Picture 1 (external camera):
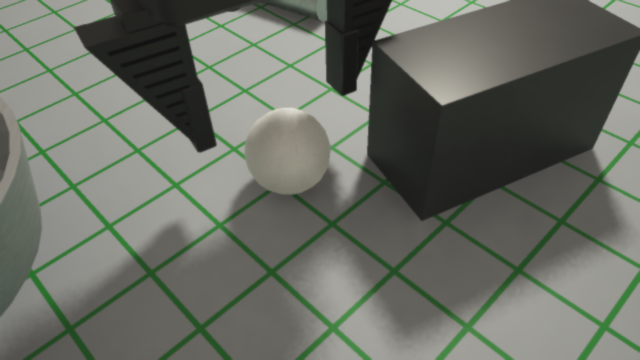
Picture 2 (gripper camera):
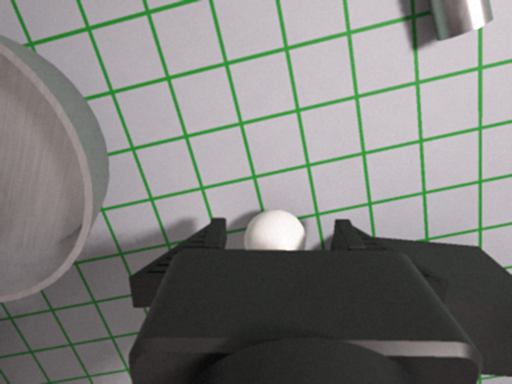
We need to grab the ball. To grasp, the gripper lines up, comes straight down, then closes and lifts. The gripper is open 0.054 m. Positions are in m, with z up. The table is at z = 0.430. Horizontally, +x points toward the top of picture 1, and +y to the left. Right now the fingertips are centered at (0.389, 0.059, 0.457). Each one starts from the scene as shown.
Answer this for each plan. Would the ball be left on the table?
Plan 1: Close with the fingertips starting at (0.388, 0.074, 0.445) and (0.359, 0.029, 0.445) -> No.
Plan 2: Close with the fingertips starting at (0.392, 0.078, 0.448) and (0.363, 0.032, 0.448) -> No.
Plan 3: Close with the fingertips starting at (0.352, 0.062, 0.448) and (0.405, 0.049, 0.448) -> No.
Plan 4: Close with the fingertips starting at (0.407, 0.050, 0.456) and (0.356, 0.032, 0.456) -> Yes.
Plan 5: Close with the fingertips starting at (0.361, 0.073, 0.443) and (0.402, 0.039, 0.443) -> No.
